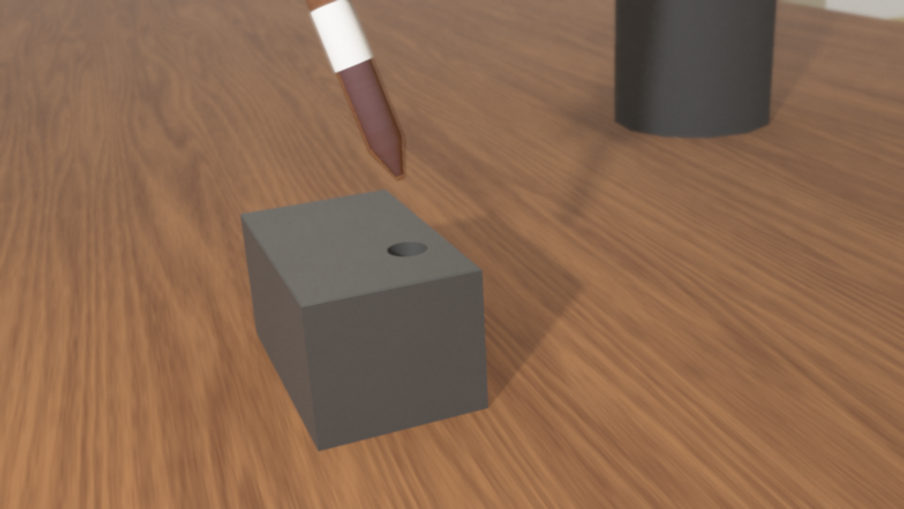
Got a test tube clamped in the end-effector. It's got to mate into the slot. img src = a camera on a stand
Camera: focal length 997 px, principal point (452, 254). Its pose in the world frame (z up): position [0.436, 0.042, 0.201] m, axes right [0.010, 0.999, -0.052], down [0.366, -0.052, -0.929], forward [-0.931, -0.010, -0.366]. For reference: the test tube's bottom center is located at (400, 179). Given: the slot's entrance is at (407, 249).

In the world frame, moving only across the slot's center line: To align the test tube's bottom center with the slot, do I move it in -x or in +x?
-x

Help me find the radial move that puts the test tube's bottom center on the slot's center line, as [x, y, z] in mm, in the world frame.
[-4.3, 0.0, 0.0]

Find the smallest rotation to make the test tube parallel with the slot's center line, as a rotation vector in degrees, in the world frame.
[-18, 8, 0]

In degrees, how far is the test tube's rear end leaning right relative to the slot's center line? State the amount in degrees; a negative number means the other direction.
-17.9

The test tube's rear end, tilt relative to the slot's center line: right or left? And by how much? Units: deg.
Left, 17.9 degrees

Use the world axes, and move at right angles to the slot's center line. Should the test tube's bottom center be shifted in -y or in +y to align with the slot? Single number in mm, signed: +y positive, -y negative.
0.0

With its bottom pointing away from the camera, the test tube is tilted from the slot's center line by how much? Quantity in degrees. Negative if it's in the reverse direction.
-9.1

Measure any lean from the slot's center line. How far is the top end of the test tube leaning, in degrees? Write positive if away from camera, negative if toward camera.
+9.1°

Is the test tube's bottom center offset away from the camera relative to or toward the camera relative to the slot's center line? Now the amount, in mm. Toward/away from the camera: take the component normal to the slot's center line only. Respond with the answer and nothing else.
Toward, 4.3 mm

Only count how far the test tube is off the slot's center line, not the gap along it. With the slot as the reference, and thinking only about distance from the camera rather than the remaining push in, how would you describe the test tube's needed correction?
Further from the camera

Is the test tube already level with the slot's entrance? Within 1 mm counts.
No

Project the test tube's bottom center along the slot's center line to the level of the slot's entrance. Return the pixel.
(406, 256)
